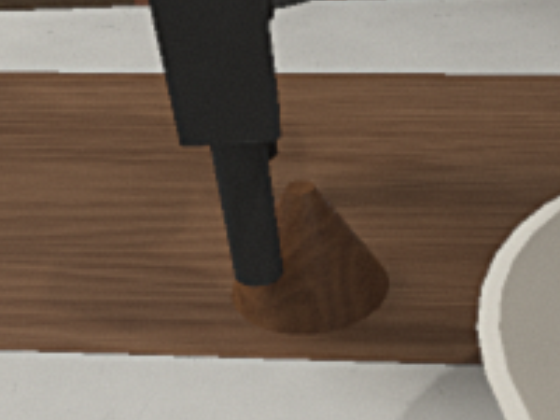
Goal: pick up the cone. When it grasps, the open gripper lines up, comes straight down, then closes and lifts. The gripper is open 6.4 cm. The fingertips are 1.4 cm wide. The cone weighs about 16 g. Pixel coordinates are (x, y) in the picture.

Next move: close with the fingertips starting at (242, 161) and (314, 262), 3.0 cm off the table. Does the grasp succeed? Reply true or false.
false
